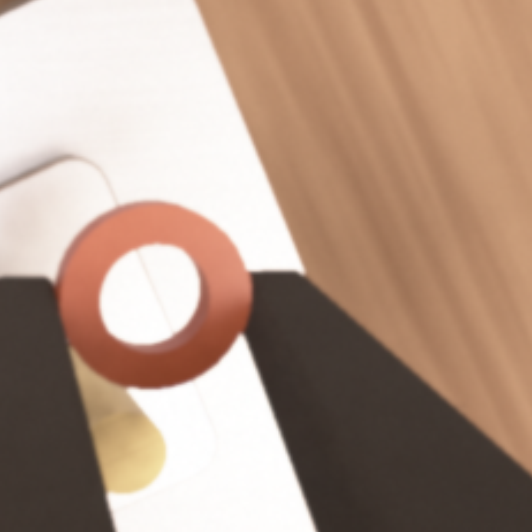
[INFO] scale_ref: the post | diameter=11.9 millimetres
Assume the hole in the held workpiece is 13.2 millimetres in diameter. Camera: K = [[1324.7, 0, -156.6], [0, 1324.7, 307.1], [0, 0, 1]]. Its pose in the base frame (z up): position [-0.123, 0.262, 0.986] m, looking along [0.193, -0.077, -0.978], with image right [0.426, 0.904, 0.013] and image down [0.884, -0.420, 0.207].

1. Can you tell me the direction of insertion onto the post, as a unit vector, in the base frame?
[0.00, 0.00, -1.00]
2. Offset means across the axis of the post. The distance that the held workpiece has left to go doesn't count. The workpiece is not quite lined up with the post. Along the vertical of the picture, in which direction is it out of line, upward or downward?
Upward
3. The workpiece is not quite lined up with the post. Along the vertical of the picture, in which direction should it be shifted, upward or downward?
Downward
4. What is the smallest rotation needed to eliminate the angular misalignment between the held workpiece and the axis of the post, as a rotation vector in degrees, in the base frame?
[0, 0, 0]
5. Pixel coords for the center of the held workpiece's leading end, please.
(145, 291)
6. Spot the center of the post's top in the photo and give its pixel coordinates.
(125, 454)
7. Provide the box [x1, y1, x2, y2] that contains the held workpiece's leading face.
[53, 199, 237, 380]
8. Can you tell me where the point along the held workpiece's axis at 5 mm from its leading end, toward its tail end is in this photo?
(155, 299)
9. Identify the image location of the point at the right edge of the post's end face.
(168, 454)
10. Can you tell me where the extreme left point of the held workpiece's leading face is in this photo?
(53, 291)
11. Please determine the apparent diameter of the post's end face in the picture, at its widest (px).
88 px
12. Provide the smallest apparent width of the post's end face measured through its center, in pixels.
82 px
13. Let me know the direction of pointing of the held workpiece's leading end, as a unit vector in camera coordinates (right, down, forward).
[-0.01, -0.21, 0.98]
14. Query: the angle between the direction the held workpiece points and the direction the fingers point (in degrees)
26.3 degrees
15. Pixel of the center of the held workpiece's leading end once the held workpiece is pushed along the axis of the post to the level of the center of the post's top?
(127, 275)
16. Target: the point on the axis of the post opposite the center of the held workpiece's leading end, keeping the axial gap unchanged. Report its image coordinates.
(142, 479)
